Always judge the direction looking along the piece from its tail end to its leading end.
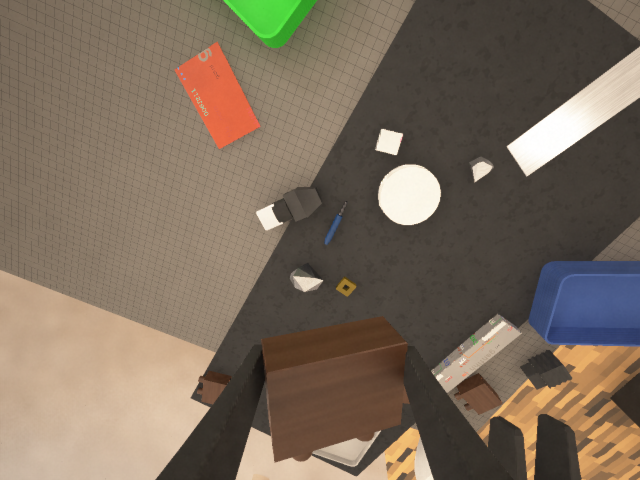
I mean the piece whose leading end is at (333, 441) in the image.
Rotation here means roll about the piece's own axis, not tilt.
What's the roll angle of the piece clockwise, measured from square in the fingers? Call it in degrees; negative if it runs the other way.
-18.6

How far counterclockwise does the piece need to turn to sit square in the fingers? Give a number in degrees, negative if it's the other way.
-18.6
